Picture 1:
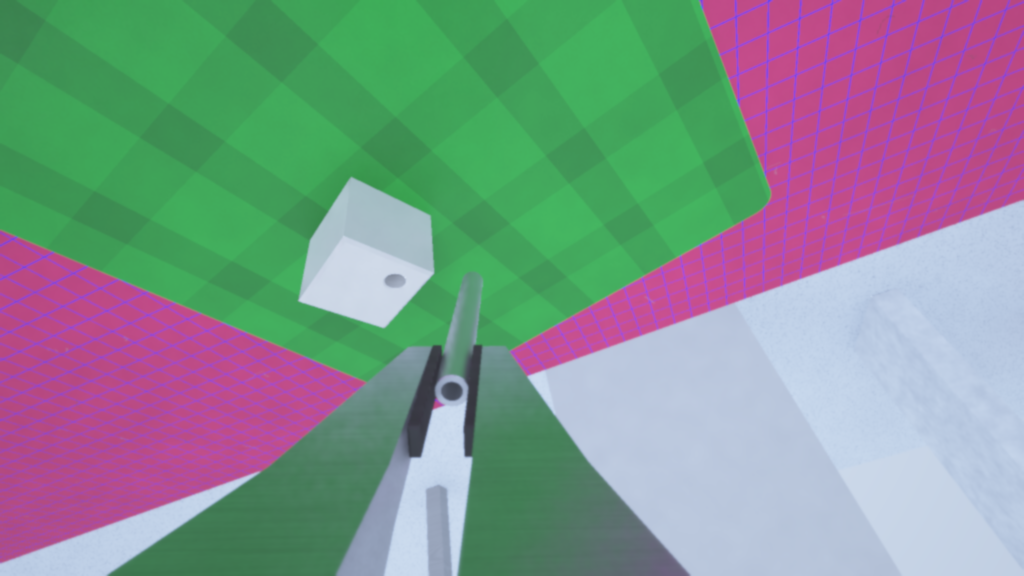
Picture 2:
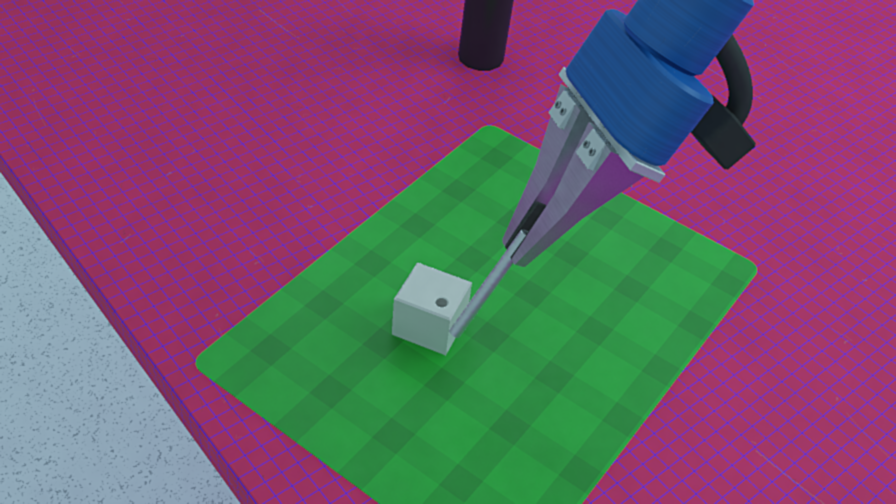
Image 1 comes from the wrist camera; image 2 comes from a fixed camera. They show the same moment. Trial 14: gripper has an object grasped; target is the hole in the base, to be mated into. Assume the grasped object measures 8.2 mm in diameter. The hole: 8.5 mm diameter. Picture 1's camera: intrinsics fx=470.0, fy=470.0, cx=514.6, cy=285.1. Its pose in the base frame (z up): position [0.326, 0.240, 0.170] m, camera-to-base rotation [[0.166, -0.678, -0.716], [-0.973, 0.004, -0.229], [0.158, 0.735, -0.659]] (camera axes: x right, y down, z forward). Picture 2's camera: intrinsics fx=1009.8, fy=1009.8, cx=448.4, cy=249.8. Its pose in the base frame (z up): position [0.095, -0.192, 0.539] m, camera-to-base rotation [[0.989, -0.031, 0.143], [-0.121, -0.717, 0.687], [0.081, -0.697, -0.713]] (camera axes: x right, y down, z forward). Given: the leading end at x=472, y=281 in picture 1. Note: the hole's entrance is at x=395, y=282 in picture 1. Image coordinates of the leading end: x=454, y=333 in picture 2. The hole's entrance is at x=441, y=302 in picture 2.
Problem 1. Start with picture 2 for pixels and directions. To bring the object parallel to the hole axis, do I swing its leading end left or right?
right
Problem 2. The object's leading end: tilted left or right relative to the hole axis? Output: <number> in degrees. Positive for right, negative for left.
-25
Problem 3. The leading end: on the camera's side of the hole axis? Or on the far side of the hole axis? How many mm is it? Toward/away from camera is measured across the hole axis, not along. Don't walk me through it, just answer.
28.6 mm to the camera's side
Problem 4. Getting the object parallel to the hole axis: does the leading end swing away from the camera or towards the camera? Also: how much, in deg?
18° away
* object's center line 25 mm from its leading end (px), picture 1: x=468, y=302
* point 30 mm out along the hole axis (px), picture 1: x=394, y=343
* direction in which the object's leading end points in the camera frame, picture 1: [-0.03, -0.31, 0.95]
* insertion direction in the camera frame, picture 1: [-0.16, -0.73, 0.66]
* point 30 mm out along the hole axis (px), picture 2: x=445, y=271
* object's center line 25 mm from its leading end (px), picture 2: x=475, y=305
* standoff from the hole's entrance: 3.8 mm
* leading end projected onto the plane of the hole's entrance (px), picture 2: x=454, y=337
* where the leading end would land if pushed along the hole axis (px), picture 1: x=471, y=274
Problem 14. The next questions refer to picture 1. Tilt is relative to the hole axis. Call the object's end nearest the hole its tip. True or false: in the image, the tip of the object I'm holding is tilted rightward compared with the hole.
True
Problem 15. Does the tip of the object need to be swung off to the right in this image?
No.
